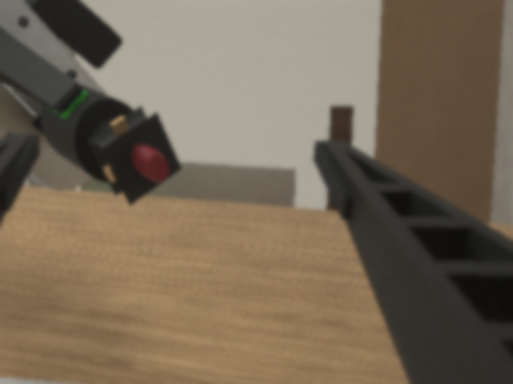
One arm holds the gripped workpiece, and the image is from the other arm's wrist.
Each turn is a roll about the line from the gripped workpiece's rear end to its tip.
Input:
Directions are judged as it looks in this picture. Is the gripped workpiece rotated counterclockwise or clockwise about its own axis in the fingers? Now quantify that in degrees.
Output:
Clockwise, 16°
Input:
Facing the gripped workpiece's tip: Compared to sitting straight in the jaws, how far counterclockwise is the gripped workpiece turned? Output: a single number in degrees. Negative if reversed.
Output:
-16
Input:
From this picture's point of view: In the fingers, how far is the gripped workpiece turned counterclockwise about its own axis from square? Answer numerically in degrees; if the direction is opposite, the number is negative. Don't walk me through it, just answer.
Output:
-16
